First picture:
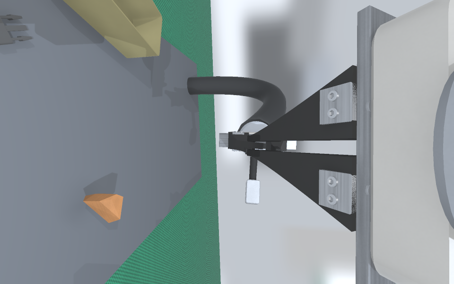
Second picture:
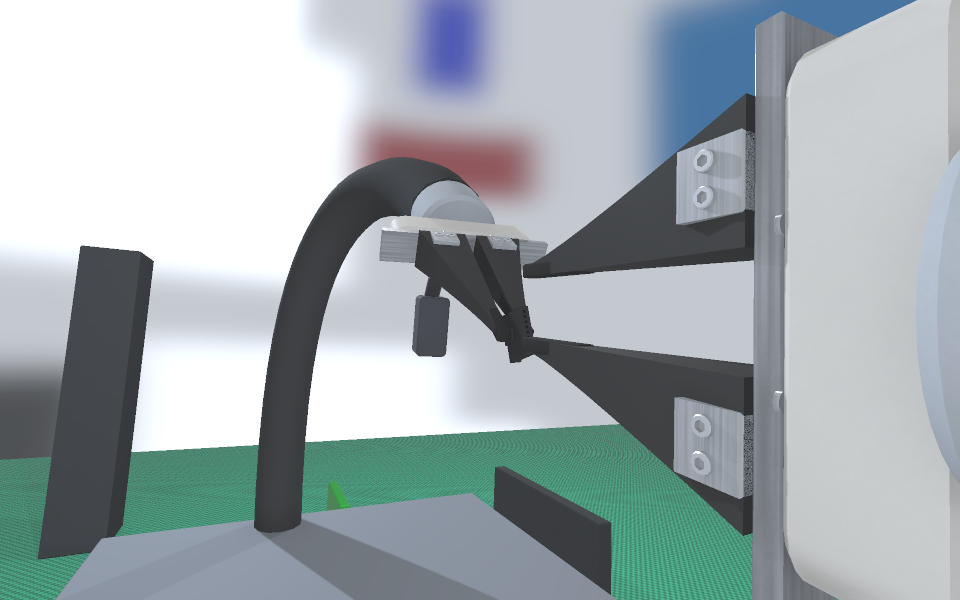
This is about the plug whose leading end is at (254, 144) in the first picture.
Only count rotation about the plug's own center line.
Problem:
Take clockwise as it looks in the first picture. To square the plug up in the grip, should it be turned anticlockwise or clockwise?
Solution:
anticlockwise
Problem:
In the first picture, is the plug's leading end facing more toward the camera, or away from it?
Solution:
away
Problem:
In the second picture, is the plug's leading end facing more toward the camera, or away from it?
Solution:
toward
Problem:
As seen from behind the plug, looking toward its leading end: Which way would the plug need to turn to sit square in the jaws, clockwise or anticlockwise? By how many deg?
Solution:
anticlockwise, 5°
